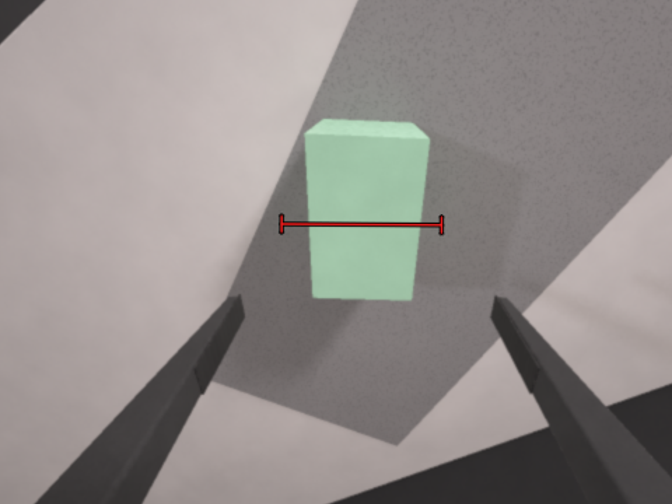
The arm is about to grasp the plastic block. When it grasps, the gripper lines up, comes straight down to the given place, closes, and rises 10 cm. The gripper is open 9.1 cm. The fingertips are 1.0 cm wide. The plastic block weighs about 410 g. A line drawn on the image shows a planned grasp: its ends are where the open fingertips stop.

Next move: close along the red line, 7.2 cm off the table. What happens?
It's held firmly, and lifts cleanly.
